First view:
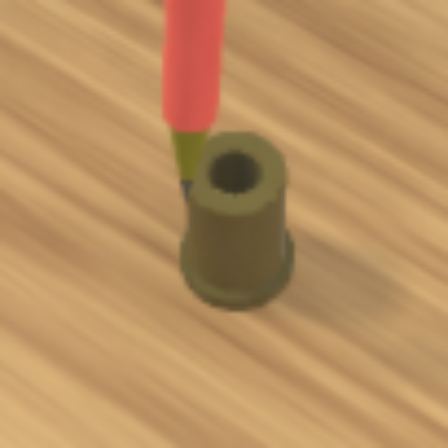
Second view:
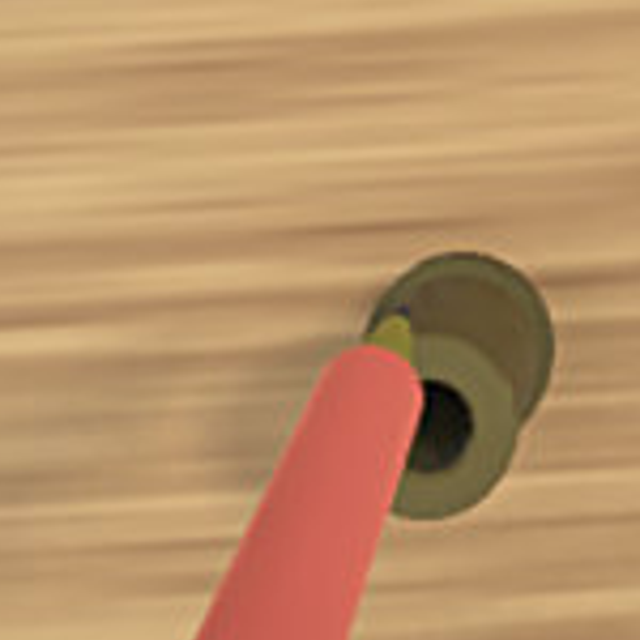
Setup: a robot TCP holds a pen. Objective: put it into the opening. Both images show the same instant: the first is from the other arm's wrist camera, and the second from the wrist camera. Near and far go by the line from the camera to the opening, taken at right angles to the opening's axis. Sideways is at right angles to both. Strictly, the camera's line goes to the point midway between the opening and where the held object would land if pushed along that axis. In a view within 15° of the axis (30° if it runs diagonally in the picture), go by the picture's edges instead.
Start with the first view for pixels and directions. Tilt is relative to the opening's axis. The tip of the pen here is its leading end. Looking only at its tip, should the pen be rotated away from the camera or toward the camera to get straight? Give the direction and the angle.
Away from the camera, 5°
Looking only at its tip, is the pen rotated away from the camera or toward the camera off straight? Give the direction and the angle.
Toward the camera, 5°
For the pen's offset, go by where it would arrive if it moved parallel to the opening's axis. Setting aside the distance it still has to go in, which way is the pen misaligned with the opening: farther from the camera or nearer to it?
Nearer
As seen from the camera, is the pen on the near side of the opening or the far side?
near
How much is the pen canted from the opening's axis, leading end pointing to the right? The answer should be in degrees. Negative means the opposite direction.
-4
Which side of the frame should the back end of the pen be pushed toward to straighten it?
Left
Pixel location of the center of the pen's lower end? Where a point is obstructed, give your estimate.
[185, 194]
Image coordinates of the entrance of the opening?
[235, 170]
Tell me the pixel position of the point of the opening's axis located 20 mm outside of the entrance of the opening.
[233, 102]
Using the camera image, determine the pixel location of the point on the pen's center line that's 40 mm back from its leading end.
[194, 25]
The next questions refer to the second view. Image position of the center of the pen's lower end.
[404, 309]
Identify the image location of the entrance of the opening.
[426, 428]
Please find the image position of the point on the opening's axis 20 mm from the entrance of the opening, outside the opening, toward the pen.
[396, 497]
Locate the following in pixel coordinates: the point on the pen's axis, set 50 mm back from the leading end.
[297, 577]
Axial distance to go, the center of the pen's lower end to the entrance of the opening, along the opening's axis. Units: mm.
9.1 mm
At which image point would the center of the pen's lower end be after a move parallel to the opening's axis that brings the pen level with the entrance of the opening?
[417, 288]
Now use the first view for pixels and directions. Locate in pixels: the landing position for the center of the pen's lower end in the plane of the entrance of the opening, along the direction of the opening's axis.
[187, 223]
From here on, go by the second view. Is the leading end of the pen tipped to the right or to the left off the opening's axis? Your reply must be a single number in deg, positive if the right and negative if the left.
-3
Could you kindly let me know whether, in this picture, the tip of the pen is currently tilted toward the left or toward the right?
The tip is tilted toward the left.
